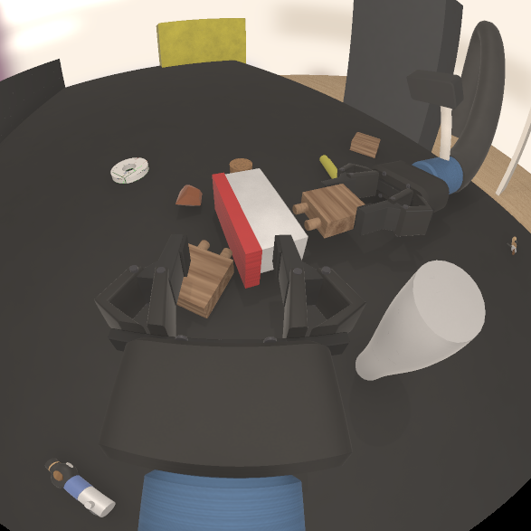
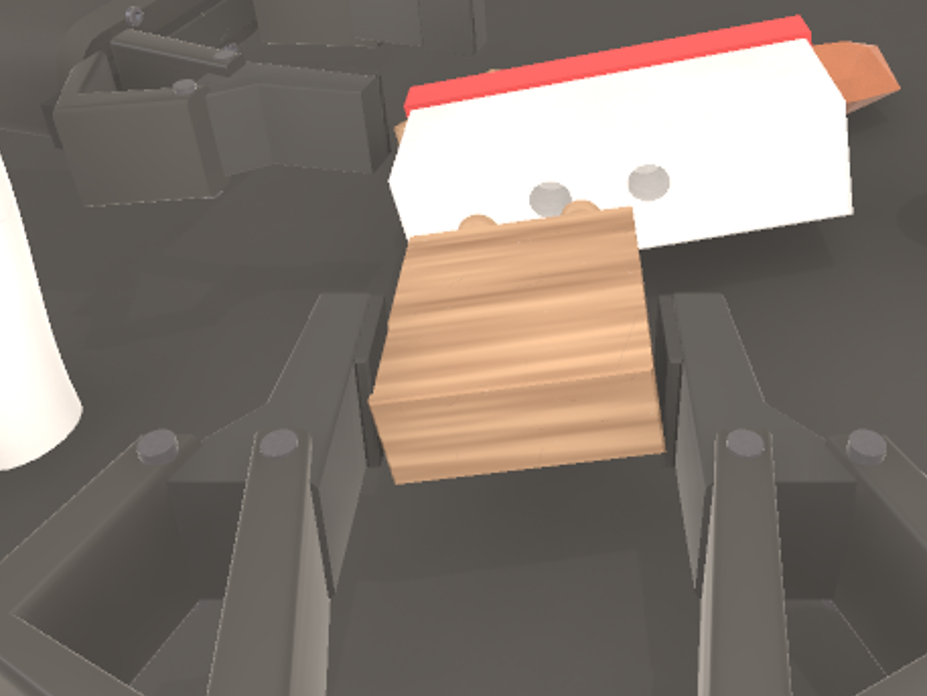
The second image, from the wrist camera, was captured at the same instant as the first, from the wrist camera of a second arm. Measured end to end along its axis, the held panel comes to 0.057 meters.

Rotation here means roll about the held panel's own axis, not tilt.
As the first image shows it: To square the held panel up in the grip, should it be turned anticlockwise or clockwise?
anticlockwise
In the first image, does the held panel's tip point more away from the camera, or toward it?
toward
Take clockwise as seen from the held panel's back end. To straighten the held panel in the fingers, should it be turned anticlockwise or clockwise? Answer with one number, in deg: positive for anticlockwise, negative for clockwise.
-9
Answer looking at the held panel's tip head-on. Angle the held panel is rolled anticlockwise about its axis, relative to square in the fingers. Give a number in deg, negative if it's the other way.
-9
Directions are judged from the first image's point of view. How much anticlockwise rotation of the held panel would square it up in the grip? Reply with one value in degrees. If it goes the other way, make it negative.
9
